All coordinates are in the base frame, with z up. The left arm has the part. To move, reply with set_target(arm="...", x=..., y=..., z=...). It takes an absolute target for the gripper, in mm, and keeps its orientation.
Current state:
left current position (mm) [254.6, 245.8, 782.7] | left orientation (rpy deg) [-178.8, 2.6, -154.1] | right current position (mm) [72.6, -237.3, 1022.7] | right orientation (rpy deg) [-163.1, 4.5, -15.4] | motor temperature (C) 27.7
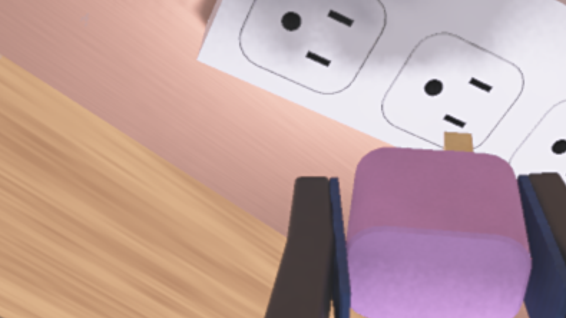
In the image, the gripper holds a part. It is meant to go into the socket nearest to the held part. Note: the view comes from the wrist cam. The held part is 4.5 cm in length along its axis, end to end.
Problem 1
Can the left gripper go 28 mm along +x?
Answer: set_target(arm="left", x=282.6, y=245.8, z=782.7)

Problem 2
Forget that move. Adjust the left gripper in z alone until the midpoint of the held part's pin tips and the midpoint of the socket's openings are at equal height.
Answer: set_target(arm="left", x=254.6, y=245.8, z=745.2)
